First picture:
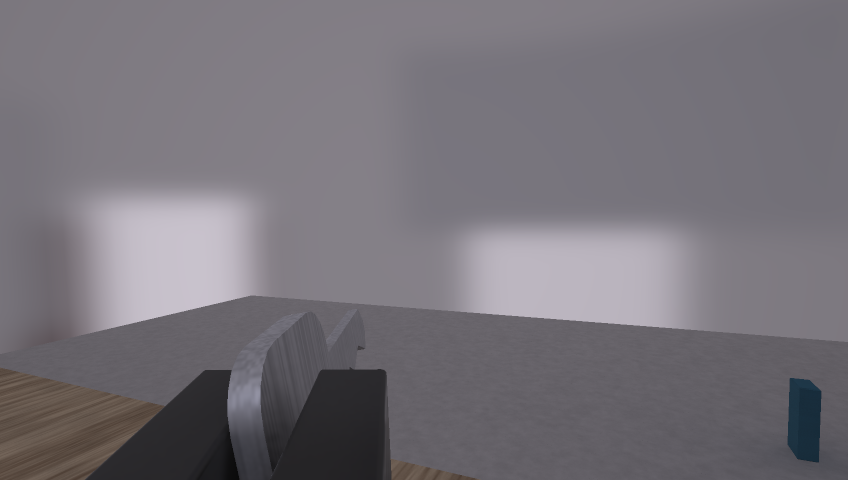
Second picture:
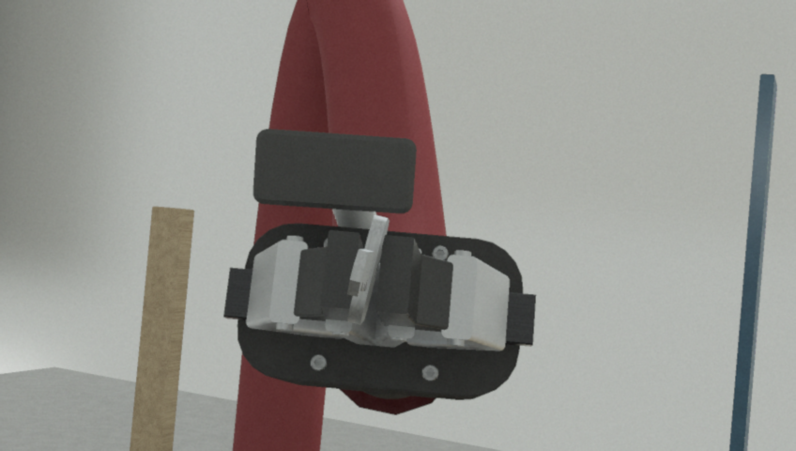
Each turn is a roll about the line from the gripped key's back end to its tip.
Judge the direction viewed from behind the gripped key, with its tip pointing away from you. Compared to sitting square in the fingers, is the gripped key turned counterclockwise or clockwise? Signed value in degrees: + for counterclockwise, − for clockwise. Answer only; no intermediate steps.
9

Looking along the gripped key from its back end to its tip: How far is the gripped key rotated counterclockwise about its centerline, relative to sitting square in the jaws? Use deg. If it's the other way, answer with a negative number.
9
